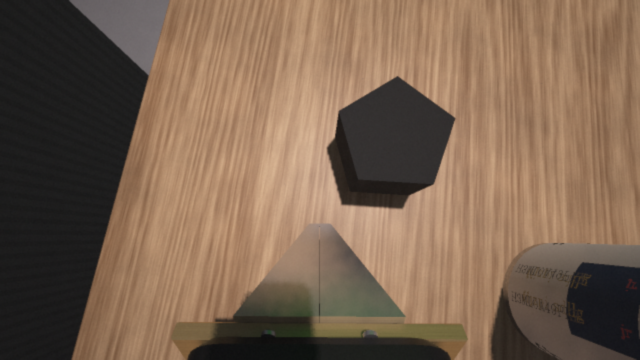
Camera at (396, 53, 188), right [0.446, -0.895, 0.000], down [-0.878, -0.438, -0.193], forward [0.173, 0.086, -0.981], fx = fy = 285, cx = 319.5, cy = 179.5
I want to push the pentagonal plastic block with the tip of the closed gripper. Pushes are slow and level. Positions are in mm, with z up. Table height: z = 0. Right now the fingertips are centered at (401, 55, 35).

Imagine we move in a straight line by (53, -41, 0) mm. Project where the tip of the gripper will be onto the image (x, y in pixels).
(430, 173)

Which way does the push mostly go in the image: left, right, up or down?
right

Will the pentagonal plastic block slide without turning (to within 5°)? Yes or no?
No
